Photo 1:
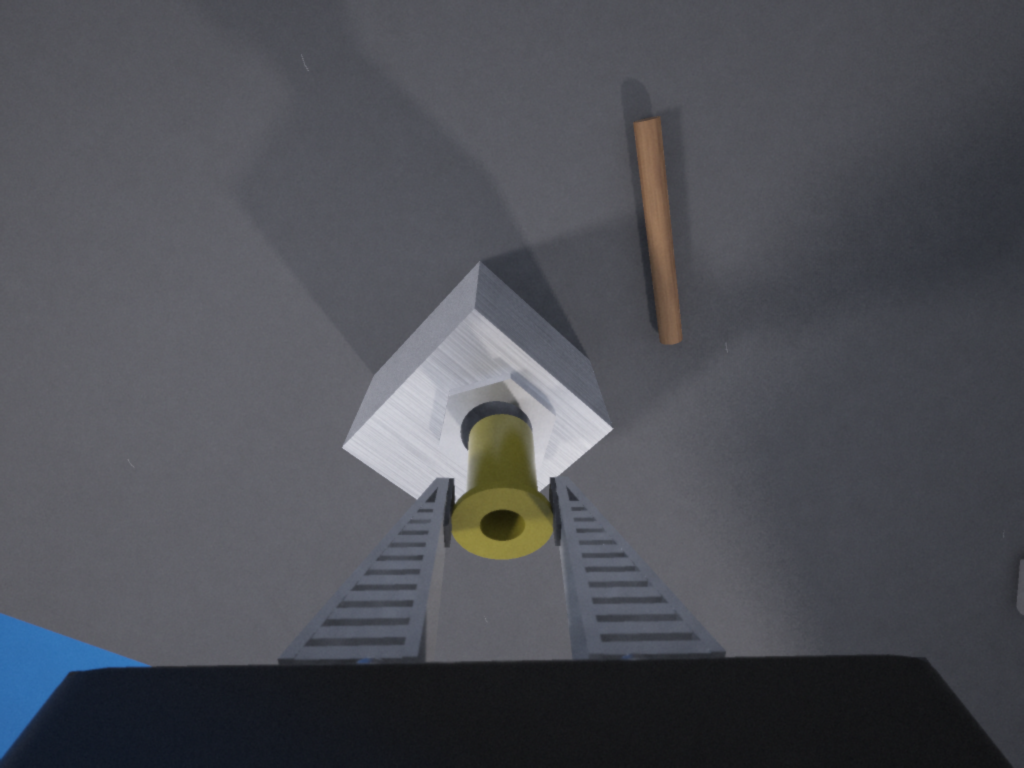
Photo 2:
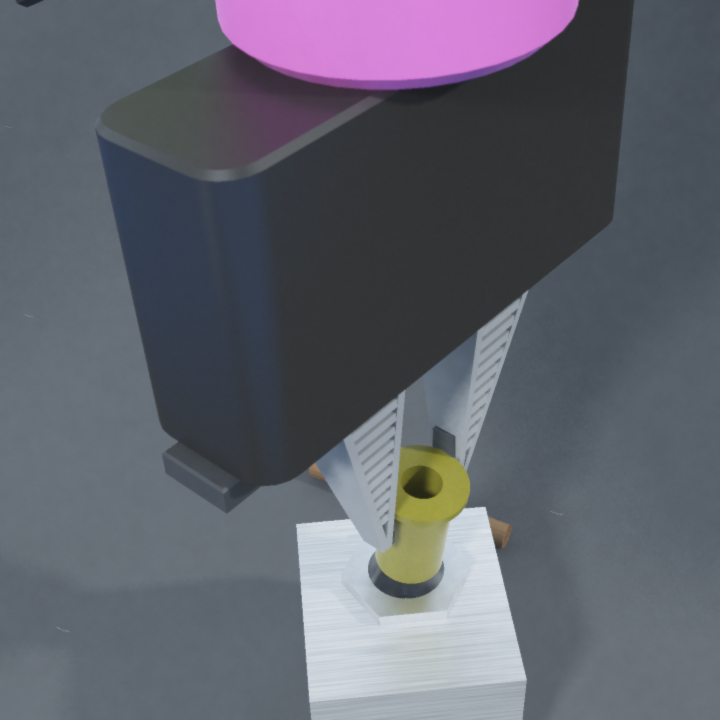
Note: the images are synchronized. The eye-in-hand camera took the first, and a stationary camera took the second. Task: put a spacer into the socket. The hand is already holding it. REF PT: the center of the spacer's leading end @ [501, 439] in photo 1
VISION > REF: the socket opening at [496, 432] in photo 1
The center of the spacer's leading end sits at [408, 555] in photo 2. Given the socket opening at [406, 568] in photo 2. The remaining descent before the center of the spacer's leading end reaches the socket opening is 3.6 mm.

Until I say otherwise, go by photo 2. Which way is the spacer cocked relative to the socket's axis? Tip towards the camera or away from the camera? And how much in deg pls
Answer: Away, 5°
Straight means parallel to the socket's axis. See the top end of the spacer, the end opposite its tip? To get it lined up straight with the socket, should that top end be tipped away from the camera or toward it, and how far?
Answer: Away from the camera, 5 degrees.
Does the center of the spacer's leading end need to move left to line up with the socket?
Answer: Yes
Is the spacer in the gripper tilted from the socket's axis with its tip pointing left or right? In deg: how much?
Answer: Left, 6°
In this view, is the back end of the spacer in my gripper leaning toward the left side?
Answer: No
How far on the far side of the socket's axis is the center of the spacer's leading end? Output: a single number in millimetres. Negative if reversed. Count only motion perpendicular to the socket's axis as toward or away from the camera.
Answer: 1.0
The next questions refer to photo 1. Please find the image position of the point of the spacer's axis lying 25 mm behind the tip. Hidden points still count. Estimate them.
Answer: [502, 512]
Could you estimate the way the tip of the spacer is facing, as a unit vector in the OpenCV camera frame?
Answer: [-0.02, -0.56, 0.83]
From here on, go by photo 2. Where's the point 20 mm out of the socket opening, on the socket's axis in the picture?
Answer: [405, 513]
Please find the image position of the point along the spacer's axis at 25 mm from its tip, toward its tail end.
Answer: [419, 492]
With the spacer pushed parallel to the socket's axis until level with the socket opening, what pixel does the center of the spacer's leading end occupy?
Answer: [408, 564]
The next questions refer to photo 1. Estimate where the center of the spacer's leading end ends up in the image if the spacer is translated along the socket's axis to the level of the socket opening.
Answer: [501, 432]
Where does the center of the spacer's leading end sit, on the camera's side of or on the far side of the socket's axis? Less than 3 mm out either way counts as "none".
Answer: none
